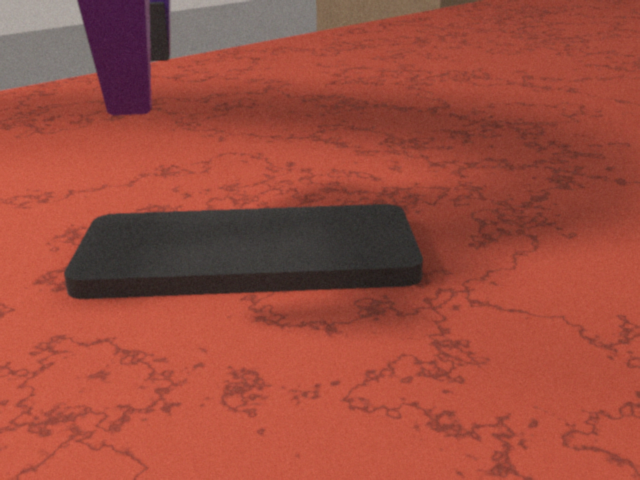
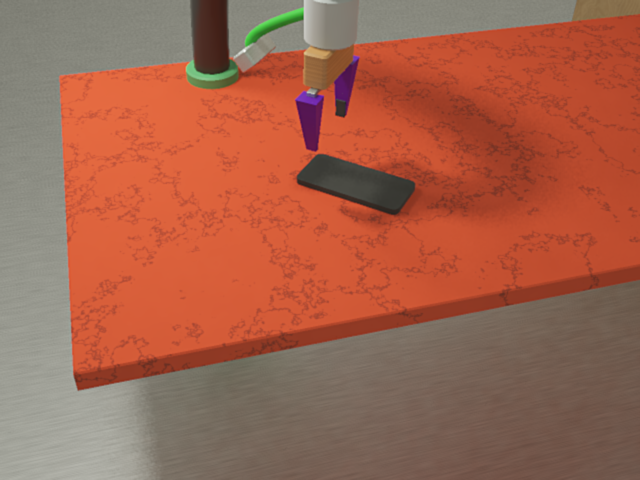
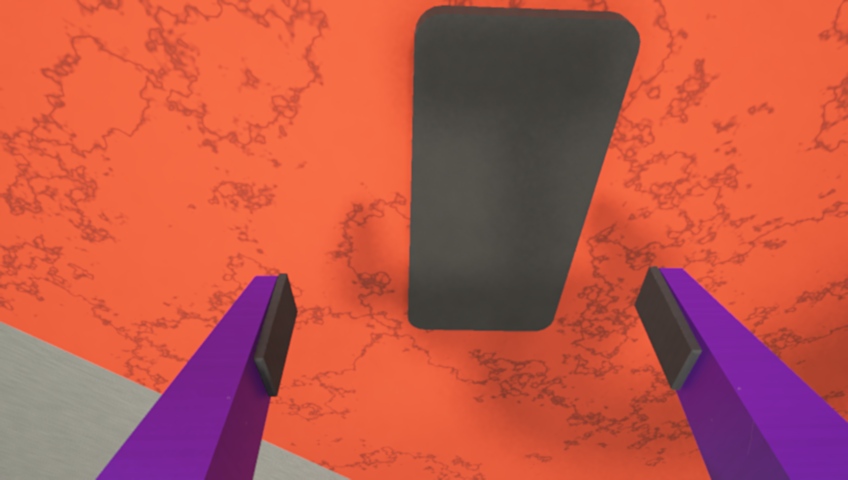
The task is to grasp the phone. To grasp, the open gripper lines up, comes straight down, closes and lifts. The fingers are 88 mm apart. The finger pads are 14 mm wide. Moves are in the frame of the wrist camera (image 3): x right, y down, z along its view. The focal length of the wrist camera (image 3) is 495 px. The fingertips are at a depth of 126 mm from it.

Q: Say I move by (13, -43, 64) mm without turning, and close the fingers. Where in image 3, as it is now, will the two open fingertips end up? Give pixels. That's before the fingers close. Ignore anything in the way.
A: (372, 161) and (602, 157)

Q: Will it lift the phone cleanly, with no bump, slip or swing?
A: No.
